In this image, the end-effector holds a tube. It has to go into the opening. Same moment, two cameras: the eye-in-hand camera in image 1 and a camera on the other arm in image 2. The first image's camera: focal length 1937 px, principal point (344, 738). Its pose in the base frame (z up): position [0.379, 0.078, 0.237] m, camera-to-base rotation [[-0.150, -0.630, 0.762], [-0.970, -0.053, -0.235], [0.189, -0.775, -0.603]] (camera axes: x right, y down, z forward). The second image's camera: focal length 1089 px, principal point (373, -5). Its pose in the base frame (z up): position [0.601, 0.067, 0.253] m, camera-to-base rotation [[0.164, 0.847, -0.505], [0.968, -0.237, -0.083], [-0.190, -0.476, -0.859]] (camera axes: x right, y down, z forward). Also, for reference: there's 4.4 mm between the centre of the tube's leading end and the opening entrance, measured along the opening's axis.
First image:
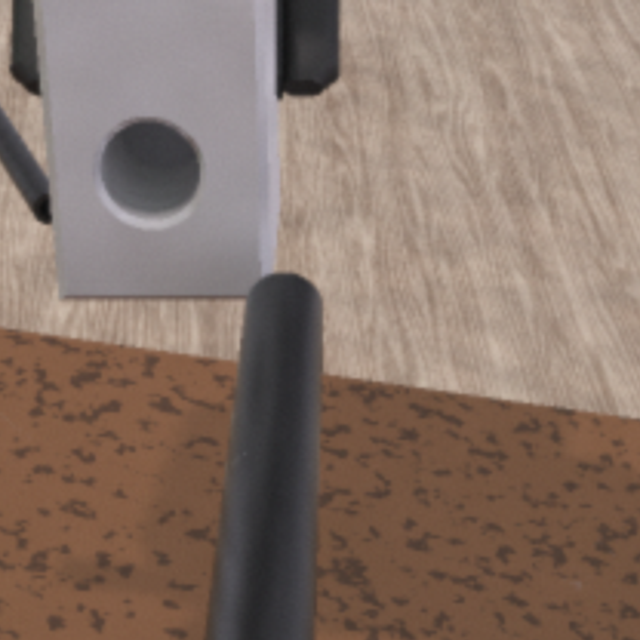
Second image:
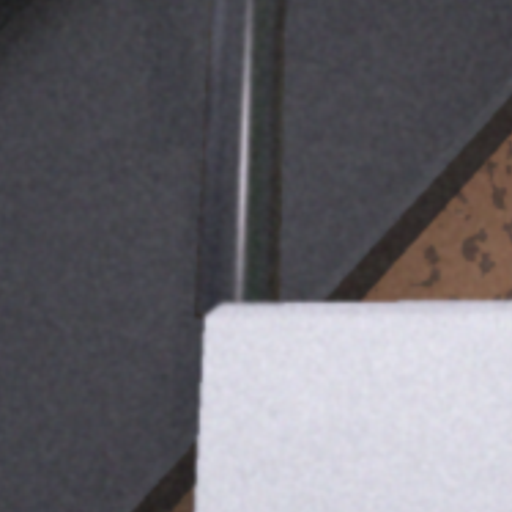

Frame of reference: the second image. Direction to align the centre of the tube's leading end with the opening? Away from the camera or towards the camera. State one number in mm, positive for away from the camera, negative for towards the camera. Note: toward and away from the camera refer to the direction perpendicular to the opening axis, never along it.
-14.4
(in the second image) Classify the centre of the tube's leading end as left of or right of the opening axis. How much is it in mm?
left, 13.4 mm
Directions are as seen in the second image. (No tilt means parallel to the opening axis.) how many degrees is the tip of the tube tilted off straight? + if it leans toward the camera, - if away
-2°
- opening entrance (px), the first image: (149, 173)
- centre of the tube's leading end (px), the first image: (284, 310)
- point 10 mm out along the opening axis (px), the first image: (141, 205)
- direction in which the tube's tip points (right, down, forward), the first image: [0.00, -0.54, 0.84]
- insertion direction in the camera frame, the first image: [0.00, -0.57, 0.82]
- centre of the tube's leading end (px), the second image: (237, 315)
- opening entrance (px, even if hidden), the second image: (378, 338)
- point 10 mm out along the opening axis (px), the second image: (376, 226)
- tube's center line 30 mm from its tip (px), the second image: (246, 39)
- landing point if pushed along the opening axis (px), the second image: (235, 361)
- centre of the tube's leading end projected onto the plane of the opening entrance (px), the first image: (285, 295)
